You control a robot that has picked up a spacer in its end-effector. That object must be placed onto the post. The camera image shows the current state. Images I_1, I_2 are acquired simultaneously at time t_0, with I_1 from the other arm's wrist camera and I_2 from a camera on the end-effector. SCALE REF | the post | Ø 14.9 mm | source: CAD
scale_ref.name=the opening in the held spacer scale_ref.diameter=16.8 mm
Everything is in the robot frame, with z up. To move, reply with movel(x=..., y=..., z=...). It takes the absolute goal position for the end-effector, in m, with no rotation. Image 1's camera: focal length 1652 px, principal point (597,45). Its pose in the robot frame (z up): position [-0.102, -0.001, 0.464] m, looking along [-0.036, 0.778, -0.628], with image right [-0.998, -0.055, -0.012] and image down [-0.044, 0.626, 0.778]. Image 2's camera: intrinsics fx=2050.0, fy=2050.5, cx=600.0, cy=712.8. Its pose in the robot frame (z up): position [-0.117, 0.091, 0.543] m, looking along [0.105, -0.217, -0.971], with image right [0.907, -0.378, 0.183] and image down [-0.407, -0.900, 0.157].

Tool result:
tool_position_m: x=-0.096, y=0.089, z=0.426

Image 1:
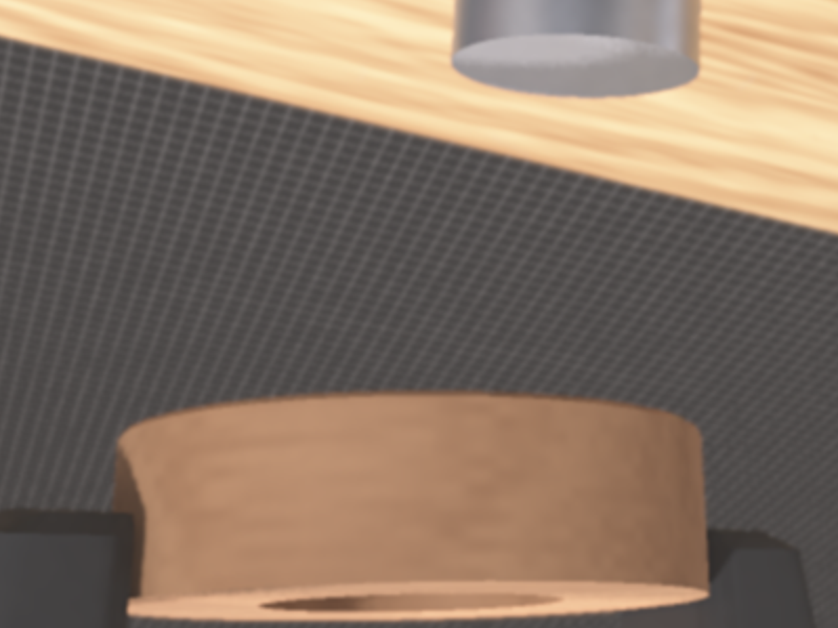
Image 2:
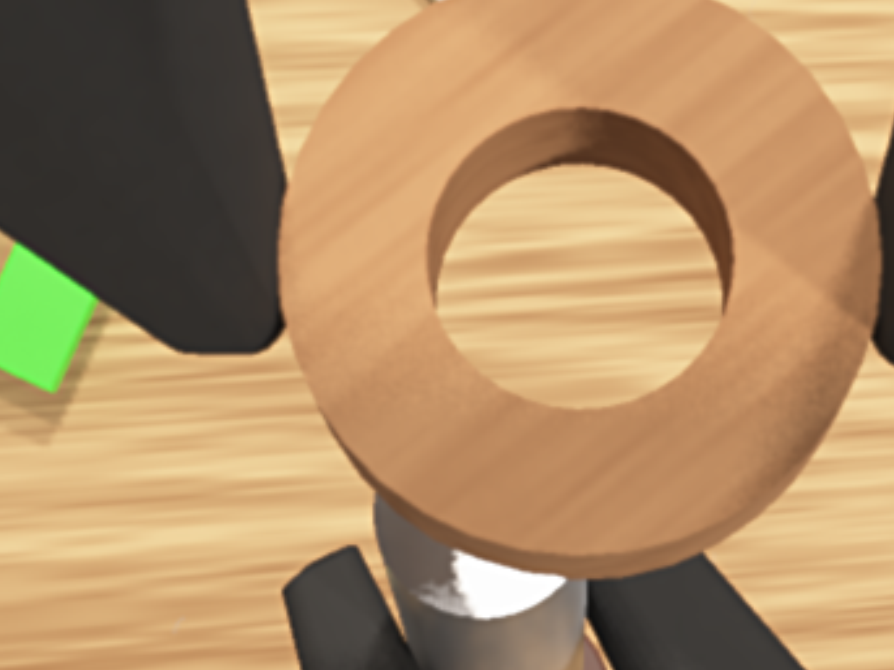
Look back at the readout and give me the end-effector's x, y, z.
x=-0.096, y=0.089, z=0.426
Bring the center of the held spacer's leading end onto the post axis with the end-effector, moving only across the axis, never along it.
movel(x=-0.104, y=0.087, z=0.427)
